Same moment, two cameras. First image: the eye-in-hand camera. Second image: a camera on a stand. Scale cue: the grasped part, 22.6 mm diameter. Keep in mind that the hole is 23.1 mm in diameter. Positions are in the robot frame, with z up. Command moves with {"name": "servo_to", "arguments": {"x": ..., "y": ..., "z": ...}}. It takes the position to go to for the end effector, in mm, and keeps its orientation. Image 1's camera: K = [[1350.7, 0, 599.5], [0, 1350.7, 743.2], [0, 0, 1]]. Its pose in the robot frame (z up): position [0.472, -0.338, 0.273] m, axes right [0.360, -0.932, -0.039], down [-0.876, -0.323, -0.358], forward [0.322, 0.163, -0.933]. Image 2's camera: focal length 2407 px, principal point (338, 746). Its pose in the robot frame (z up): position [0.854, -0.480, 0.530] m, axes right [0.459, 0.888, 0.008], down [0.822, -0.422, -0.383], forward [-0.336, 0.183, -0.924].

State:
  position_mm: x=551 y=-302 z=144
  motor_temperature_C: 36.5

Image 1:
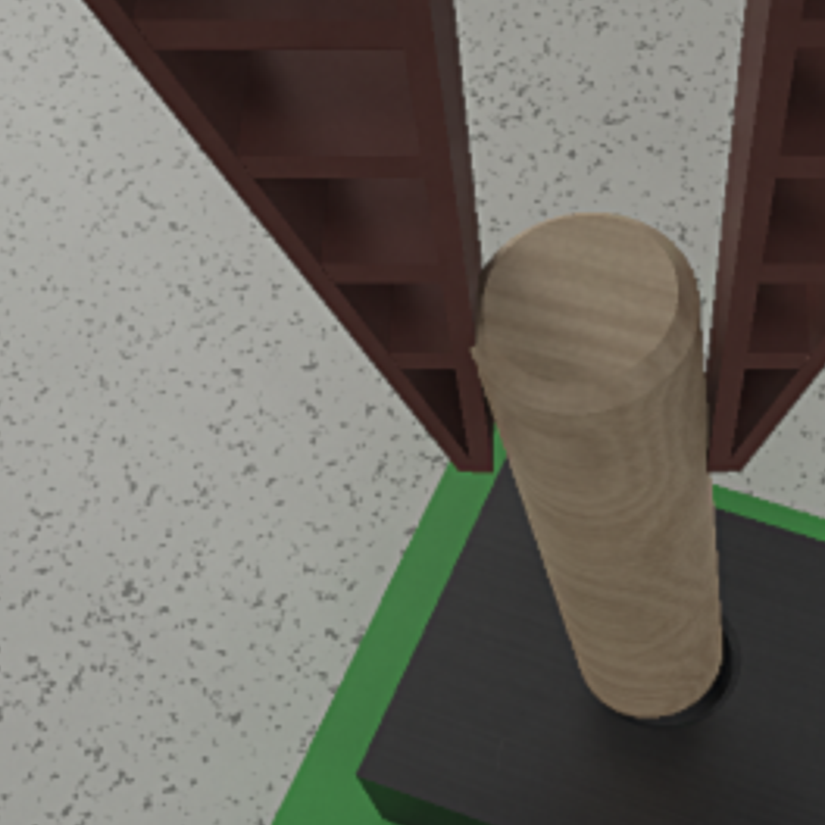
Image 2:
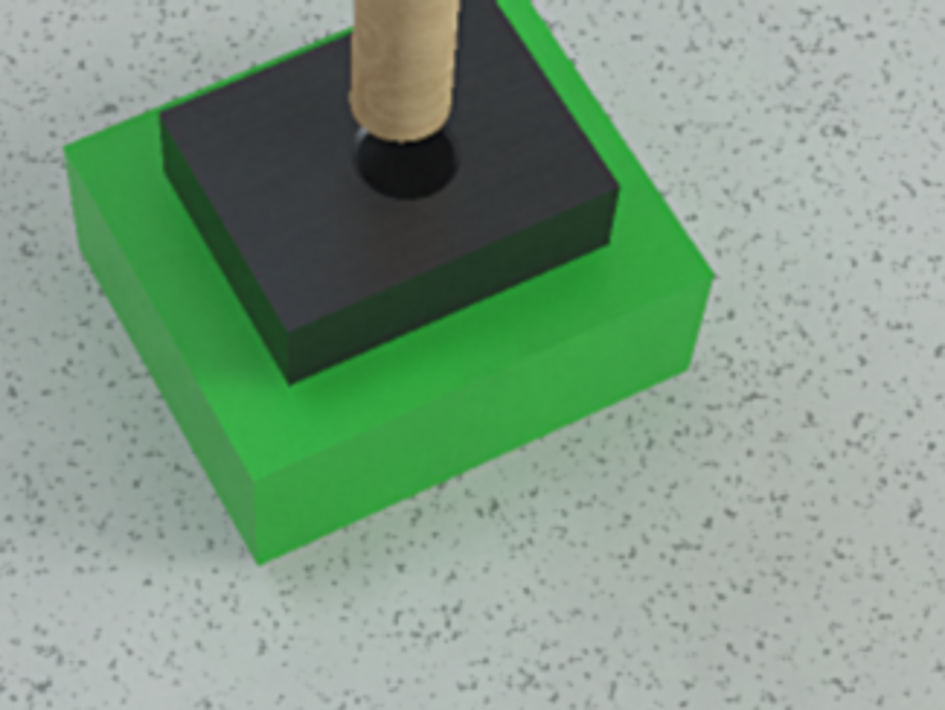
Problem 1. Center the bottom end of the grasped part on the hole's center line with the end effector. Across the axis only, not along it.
{"name": "servo_to", "arguments": {"x": 556, "y": -303, "z": 144}}
